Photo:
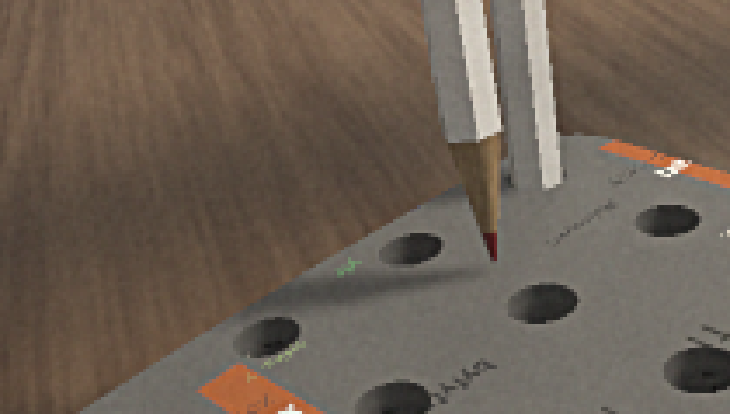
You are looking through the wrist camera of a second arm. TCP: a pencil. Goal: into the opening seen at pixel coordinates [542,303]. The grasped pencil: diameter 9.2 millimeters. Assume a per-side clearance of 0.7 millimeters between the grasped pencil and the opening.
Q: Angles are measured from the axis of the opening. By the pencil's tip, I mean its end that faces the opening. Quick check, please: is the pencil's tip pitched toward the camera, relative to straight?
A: Yes

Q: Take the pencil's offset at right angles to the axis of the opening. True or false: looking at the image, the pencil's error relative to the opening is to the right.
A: False

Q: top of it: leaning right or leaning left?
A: left

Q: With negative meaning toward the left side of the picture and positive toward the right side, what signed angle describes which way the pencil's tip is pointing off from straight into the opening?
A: +1.7°

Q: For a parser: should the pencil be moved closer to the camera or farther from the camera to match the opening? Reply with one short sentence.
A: It should be moved closer to the camera.
